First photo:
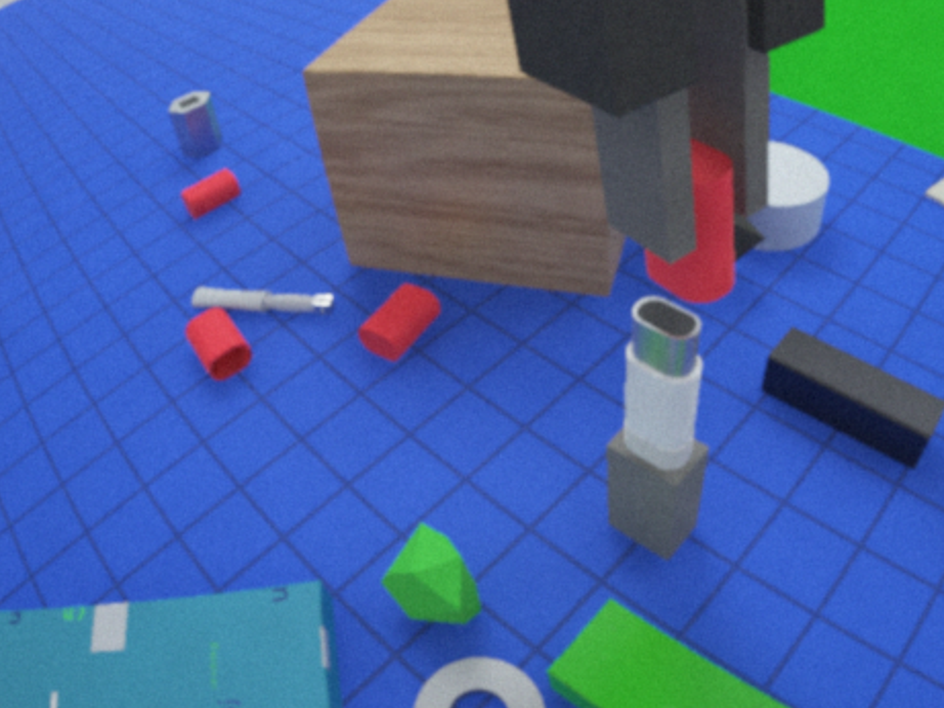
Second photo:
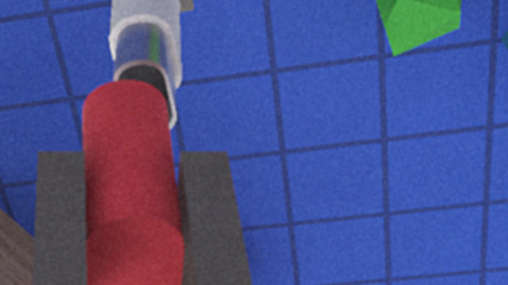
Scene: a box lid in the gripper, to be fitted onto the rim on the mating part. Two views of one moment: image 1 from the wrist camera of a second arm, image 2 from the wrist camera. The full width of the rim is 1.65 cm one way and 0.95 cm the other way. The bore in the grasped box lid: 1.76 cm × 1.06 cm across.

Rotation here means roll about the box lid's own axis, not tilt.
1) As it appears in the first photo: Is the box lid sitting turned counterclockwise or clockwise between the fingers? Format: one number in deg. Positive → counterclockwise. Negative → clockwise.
+2

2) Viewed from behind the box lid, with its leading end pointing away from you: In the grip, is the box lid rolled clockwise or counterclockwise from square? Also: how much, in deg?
Counterclockwise, 2 deg

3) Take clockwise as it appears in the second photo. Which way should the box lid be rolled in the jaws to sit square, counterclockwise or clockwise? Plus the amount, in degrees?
Clockwise, 2 deg
